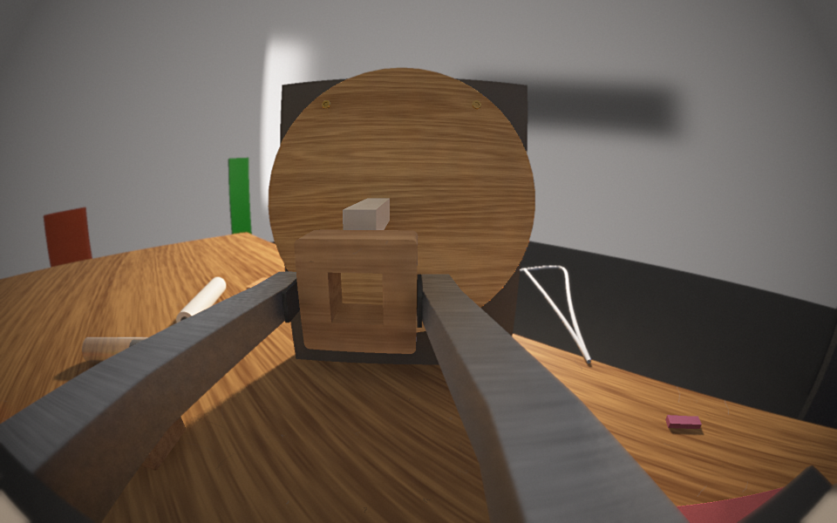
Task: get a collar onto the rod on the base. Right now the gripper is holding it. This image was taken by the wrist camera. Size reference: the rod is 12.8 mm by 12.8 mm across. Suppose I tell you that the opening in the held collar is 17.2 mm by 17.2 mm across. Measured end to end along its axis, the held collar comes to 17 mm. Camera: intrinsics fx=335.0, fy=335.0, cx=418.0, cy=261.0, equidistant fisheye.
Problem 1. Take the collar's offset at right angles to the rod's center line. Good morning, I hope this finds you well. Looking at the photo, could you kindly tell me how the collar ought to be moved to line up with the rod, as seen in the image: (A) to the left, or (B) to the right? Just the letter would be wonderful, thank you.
A
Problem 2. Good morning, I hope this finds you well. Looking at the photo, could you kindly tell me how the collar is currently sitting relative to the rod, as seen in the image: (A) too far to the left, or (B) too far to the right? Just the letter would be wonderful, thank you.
B
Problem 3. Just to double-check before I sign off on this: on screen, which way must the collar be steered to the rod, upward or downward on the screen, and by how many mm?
Upward, 18.8 mm
